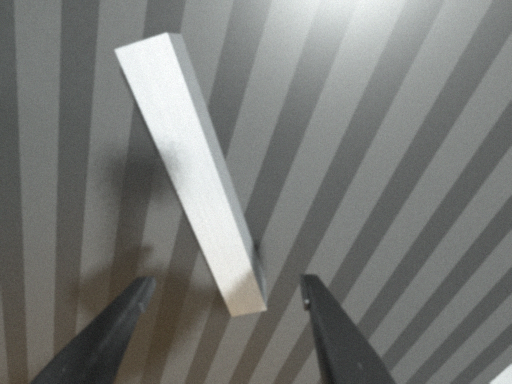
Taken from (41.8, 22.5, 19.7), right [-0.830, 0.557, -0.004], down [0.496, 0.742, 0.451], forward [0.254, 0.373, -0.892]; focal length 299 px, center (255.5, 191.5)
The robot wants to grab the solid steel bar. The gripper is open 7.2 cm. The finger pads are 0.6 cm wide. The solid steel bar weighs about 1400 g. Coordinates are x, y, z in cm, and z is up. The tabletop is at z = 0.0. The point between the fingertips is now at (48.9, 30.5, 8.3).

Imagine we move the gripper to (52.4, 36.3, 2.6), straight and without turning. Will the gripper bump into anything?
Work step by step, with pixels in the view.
Path of the gripper's tip: (227, 278) to (242, 293)
Height above the table: 8.3 cm to 2.6 cm
Nothing is in the way.
Answer: No
